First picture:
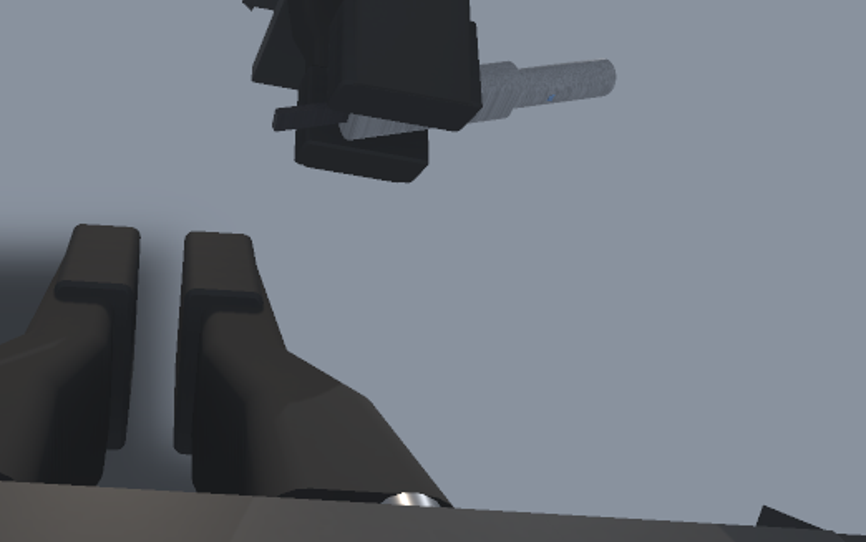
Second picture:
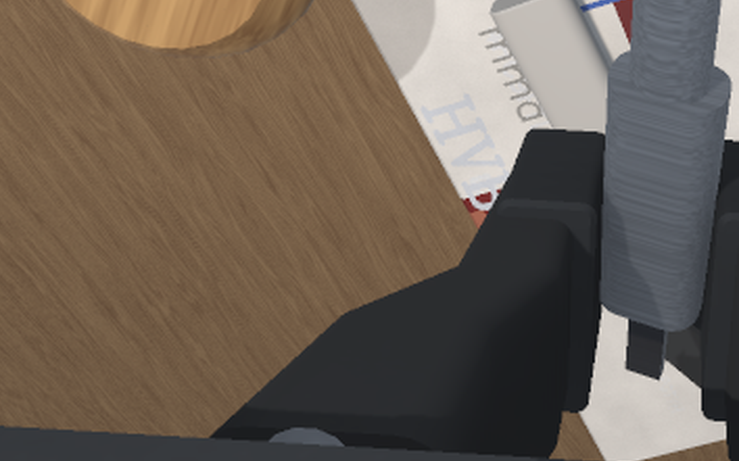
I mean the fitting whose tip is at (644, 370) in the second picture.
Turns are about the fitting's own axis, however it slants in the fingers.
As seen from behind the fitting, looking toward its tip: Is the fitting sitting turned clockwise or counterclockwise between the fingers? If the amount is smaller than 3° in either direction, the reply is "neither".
clockwise

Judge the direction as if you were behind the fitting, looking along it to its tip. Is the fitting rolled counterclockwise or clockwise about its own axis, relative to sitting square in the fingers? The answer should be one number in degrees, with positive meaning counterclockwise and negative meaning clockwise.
-16
